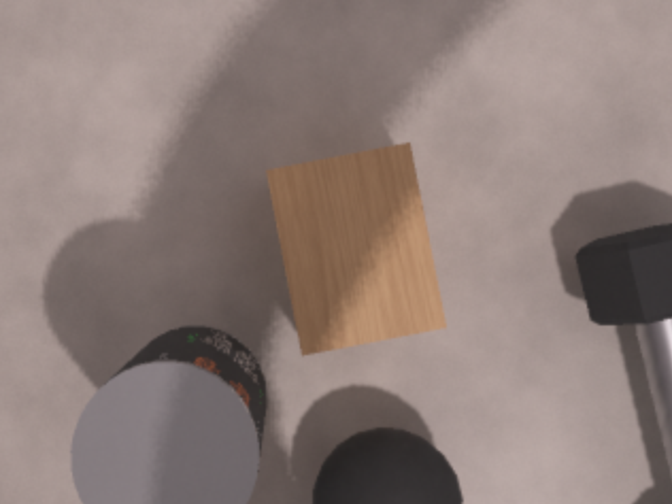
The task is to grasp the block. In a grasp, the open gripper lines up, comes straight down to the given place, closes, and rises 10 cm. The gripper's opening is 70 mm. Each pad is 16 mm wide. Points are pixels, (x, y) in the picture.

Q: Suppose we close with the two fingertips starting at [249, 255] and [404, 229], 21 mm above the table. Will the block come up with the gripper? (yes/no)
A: no
